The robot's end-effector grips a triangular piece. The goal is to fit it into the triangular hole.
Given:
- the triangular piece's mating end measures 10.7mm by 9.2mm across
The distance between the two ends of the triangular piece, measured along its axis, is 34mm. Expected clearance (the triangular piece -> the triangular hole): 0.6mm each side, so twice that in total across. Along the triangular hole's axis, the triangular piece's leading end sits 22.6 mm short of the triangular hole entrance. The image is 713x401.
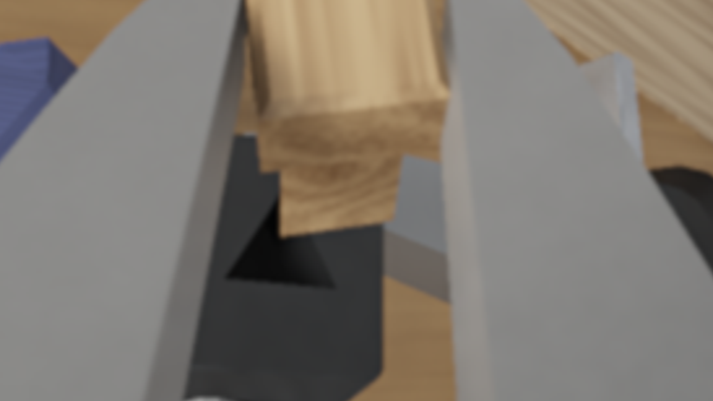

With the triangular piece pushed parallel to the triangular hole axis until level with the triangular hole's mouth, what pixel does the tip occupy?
(275, 269)
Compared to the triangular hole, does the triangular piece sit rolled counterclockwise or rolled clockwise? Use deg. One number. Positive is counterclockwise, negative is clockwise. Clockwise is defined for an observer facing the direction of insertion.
8
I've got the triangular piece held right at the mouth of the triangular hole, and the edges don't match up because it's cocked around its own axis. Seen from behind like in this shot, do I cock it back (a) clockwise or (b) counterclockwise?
a
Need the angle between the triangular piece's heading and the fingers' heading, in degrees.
58
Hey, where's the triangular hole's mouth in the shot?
(282, 250)
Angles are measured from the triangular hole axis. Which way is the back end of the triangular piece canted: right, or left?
It's canted left.
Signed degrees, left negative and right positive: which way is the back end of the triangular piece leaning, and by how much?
-15°
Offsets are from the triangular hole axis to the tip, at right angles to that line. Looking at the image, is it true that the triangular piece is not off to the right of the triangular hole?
Yes
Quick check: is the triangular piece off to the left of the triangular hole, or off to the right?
It's off to the left.
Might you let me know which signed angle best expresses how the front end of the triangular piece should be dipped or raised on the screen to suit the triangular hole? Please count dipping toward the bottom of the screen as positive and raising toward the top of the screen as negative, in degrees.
-2°
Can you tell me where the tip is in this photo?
(333, 197)
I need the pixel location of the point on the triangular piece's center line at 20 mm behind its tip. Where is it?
(339, 103)
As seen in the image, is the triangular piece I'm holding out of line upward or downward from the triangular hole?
downward
